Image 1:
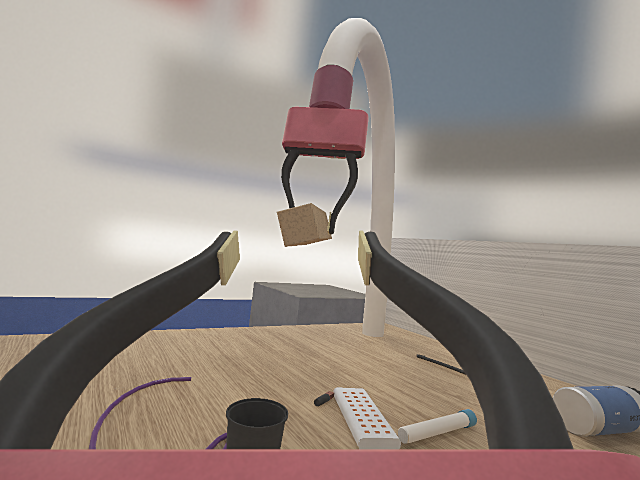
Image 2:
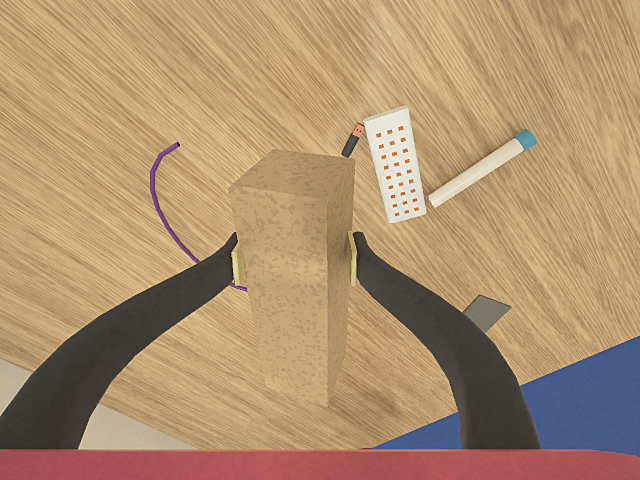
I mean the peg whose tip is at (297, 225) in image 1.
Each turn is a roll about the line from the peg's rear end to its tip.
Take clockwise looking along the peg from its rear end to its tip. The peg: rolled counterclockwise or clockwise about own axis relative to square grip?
Clockwise
